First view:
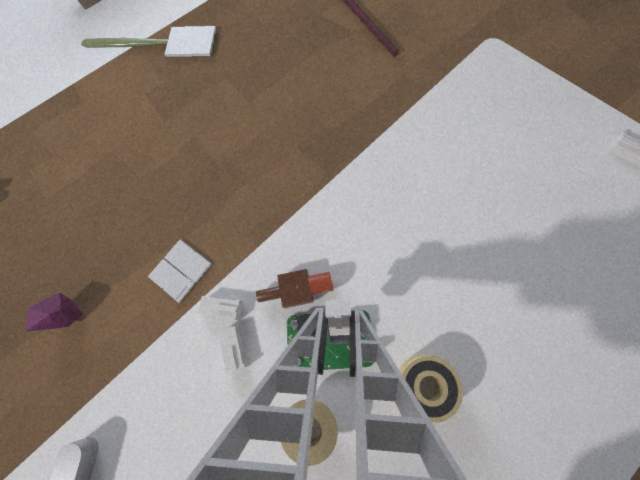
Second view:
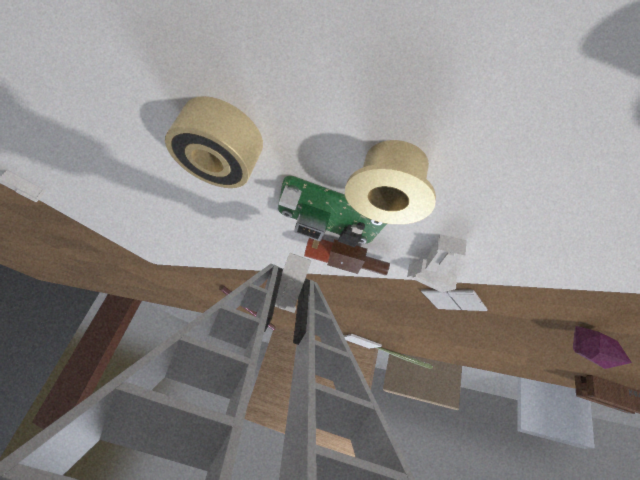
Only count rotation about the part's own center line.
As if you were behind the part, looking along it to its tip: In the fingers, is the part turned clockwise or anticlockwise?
anticlockwise
